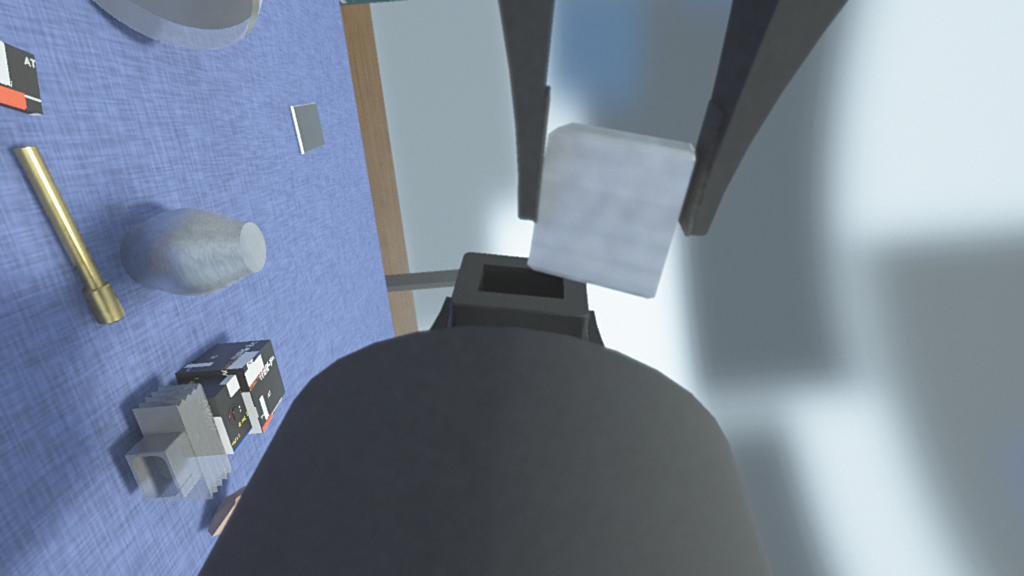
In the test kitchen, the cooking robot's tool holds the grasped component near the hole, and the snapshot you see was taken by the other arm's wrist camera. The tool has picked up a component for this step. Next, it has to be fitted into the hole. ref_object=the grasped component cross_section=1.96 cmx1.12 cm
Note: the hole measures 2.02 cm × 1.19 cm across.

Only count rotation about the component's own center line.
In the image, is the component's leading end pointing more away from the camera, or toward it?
Away
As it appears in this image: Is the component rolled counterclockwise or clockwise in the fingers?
Clockwise
